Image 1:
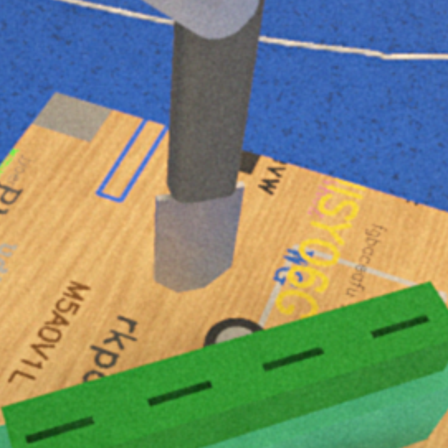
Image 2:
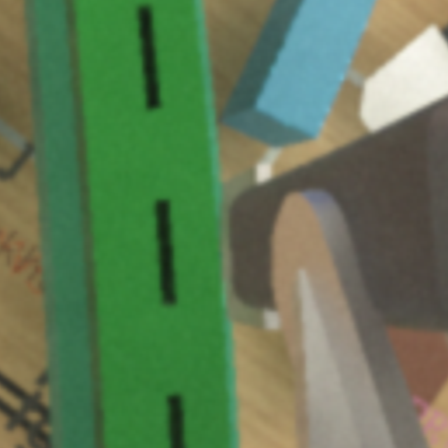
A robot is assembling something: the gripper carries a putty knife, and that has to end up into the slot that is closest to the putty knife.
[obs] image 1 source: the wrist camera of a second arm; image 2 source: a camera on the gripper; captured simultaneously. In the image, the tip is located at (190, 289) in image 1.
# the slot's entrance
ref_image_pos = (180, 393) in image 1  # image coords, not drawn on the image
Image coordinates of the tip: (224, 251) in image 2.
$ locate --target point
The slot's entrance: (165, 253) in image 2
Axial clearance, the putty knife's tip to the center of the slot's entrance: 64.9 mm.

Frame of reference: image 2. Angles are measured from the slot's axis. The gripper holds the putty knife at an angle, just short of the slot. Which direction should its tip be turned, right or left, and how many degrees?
Left, 3 degrees
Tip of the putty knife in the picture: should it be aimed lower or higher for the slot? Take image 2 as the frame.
higher
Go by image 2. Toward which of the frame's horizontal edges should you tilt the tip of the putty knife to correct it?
Toward the top edge
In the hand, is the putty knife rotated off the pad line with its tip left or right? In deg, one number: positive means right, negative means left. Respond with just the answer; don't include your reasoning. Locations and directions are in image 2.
7
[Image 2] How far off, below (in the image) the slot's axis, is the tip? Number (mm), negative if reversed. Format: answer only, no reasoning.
-3
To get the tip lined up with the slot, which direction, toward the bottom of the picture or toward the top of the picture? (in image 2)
Down
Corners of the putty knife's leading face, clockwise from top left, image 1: (176, 290), (203, 285), (204, 287), (177, 293)
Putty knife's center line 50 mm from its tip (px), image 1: (204, 158)
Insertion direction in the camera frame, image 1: [-0.02, 0.48, 0.88]
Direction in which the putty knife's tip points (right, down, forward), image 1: [-0.07, 0.54, 0.84]
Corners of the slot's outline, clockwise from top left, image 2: (154, 200), (169, 198), (177, 305), (161, 306)
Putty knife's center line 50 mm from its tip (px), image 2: (284, 244)
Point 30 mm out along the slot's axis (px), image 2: (189, 258)
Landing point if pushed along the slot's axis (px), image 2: (165, 241)
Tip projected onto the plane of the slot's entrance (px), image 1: (187, 391)
